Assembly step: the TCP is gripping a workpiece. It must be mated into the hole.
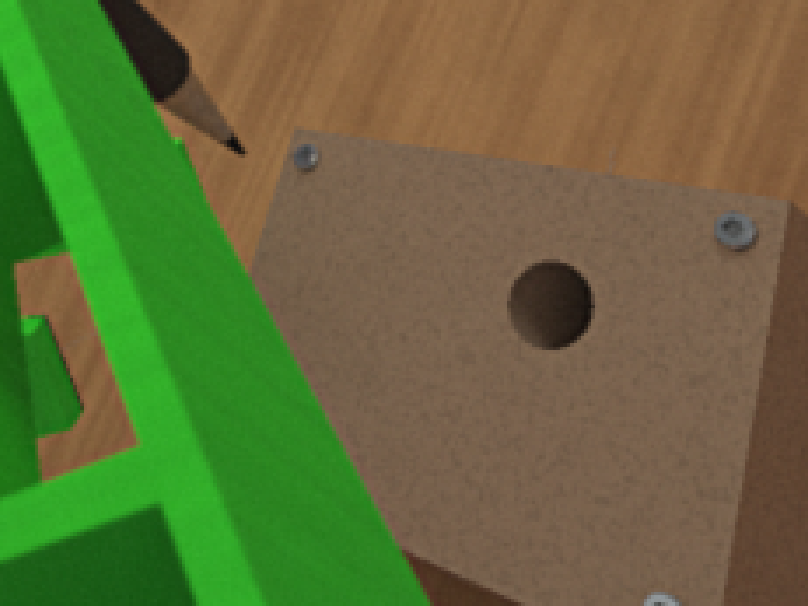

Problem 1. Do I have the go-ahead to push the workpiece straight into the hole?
No. Tilt the workpiece's back end 9° down in the image and 5° away from the camera, pivoting on its leading end. Move the workpiece 6 mm up in the image. Then slide it straight in.
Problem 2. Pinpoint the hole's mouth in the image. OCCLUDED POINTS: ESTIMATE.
[549, 304]
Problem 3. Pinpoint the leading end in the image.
[243, 153]
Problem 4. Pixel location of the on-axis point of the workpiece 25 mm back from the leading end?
[134, 46]
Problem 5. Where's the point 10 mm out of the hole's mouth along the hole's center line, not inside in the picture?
[509, 278]
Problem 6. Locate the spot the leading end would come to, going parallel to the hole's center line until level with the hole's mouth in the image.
[531, 338]
